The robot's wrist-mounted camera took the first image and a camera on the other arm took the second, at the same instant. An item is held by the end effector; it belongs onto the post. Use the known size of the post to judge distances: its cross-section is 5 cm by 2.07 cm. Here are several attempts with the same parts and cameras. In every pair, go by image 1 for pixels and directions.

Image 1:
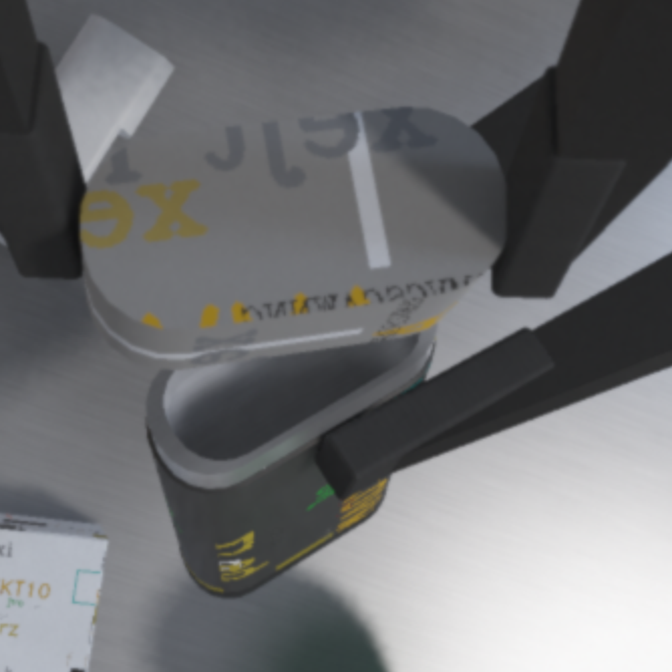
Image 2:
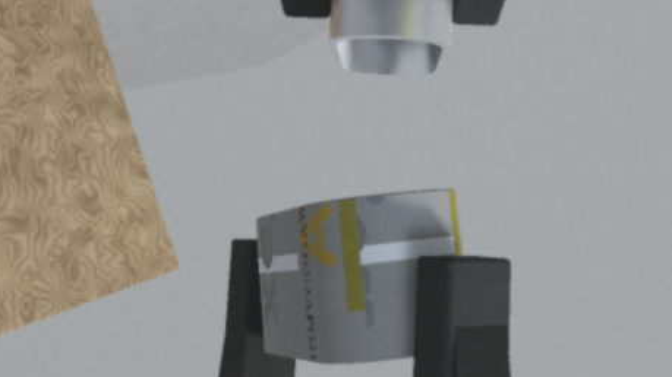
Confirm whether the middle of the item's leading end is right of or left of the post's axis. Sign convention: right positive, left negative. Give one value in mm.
-3
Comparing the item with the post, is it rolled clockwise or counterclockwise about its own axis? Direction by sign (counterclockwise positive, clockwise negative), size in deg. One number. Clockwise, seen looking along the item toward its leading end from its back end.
-21
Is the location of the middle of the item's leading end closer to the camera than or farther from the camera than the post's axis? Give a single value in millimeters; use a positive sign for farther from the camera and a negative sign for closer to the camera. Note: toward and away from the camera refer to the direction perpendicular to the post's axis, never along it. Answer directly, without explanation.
5
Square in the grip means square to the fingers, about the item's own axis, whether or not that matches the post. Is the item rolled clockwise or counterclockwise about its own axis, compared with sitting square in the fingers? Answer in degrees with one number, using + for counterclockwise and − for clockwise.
12
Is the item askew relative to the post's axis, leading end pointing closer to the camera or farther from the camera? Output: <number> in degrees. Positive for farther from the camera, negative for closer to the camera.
6
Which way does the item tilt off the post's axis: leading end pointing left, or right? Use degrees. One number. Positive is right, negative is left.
-6
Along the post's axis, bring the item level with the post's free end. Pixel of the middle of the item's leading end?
(277, 329)

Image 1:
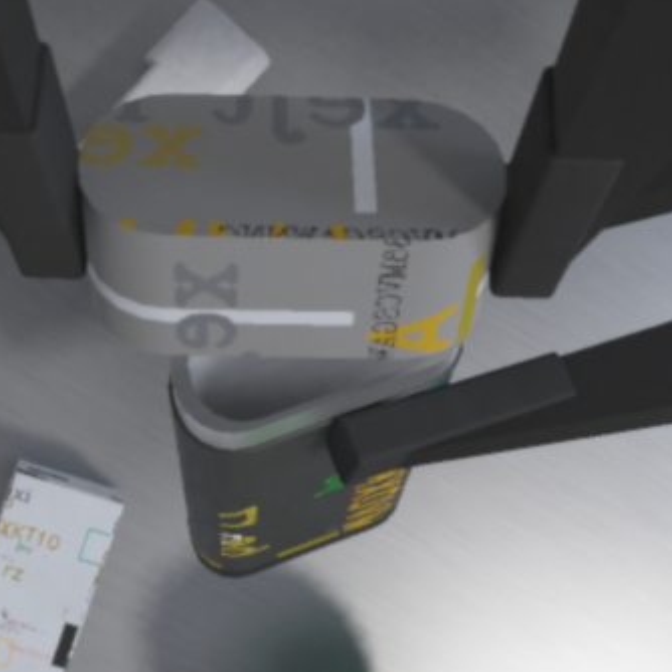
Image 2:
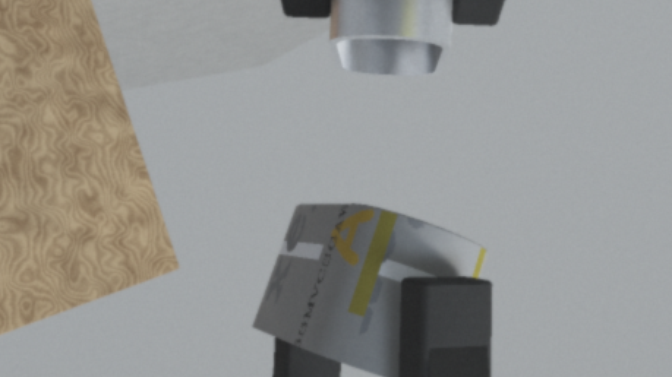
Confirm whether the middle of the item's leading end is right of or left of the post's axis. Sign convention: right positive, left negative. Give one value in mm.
-6
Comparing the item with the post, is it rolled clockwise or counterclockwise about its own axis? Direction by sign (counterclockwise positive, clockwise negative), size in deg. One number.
-21
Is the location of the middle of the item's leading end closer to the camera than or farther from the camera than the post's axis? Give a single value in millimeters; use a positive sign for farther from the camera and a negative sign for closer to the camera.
-4
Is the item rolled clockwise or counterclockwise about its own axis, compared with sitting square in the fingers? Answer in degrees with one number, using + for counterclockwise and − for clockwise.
2
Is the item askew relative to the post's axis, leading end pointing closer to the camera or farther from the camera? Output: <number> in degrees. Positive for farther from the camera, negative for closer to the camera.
-18
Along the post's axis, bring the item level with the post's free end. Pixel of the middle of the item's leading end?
(281, 357)

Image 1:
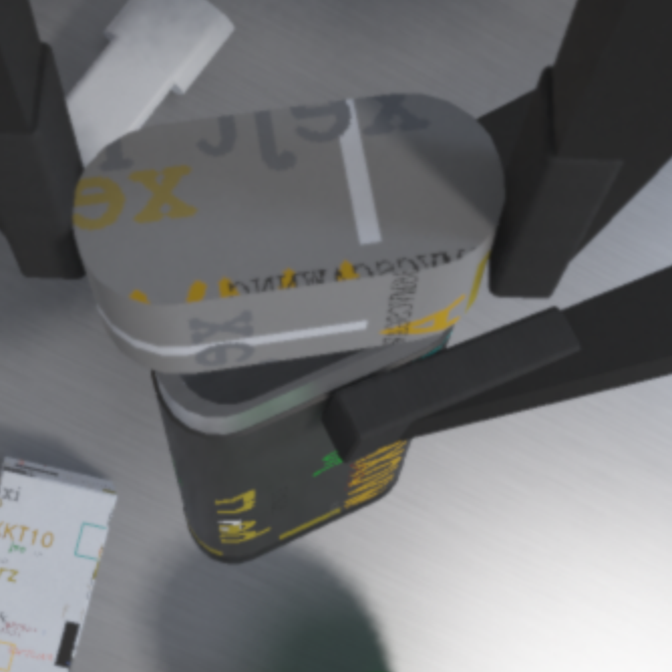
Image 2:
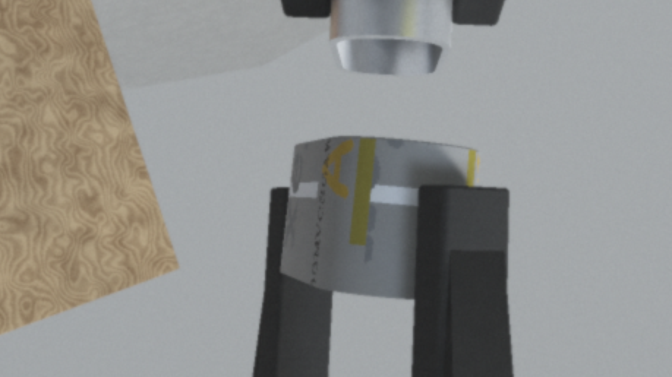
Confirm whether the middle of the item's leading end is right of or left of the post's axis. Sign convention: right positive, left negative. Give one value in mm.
-3
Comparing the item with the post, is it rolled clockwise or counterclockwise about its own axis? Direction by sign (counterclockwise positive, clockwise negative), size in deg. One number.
-16
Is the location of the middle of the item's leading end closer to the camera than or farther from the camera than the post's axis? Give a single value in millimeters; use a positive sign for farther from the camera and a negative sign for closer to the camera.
-1
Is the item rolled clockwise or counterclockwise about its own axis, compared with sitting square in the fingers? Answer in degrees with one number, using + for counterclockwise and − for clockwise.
11
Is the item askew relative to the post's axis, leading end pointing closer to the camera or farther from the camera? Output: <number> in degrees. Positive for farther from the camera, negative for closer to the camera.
-3
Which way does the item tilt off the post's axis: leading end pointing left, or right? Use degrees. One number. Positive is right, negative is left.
1
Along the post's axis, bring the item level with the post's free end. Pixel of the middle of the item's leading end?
(289, 313)
